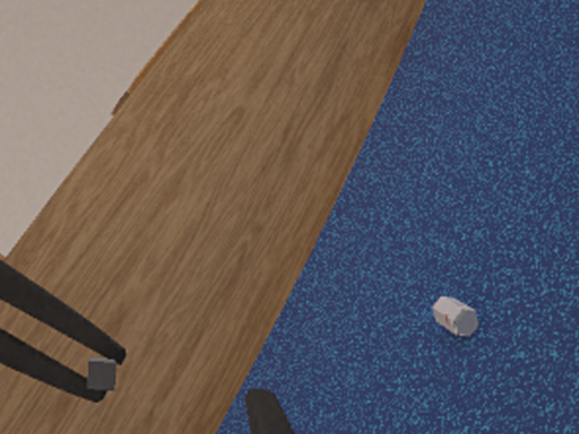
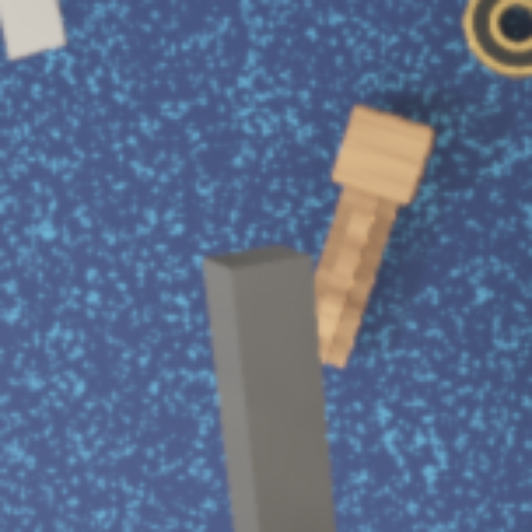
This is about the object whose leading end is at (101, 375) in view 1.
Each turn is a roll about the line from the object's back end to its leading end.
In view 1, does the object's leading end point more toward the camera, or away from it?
Toward

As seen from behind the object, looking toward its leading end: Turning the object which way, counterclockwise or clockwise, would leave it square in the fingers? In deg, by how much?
23 degrees counterclockwise

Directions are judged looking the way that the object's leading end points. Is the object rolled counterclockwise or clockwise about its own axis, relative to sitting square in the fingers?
Clockwise
